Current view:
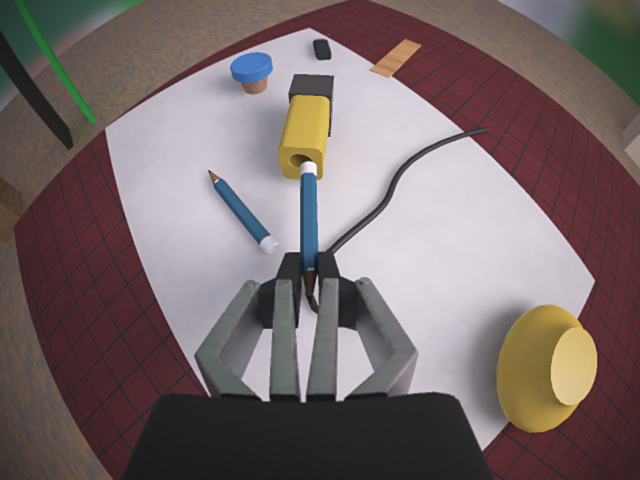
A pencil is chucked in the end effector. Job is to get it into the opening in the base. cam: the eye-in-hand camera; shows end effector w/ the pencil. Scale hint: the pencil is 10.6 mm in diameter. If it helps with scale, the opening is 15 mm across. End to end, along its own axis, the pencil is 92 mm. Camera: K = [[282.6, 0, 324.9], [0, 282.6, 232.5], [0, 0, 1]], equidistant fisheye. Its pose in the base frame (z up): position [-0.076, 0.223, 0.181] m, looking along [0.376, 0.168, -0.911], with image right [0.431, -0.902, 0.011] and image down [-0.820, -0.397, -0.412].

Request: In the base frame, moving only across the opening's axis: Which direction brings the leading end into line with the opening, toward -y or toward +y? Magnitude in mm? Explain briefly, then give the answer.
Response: Move to the right ≈ -5.8 mm, along [0.35, -0.93, -0.15]
Move away from the viewer ≈ 1.5 mm, along [-0.05, 0.14, -0.99]
y: -5.8 × -0.93 + 1.5 × 0.14 = 5.6 mm
=> 5.6 mm +y
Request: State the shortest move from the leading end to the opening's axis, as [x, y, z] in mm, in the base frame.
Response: [-2.1, 5.5, -0.6]
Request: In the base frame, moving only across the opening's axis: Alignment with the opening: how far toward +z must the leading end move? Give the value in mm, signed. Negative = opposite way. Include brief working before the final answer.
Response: Move to the right ≈ -5.8 mm, along [0.35, -0.93, -0.15]
Move away from the viewer ≈ 1.5 mm, along [-0.05, 0.14, -0.99]
z: -5.8 × -0.15 + 1.5 × -0.99 = -0.6 mm
=> -0.6
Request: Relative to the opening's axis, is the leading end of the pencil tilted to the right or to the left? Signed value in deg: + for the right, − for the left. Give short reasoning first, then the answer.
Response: Leading end at [308, 165]
50 mm back along its center line: [309, 233]
If it were straight, that would be at [298, 232]
The difference has a component of 10.6 px to the right
At about 1.7 px/mm, that's 10.6 / 1.7 = 6.2 mm
Its tail end leans asin(6.2 / 50) = 7° that way, so its leading end points to the left
=> -7
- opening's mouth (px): [300, 162]
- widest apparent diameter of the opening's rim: 22 px
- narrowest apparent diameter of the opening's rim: 13 px
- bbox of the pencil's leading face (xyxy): [302, 161, 314, 169]
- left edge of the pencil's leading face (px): [302, 164]
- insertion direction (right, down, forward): [0.09, -0.91, 0.41]
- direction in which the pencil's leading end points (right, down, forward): [-0.04, -0.92, 0.40]
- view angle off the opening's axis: 52°
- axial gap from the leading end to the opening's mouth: 2.6 mm
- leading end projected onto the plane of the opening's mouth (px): [308, 162]
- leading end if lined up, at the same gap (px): [299, 165]
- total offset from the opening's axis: 5.9 mm
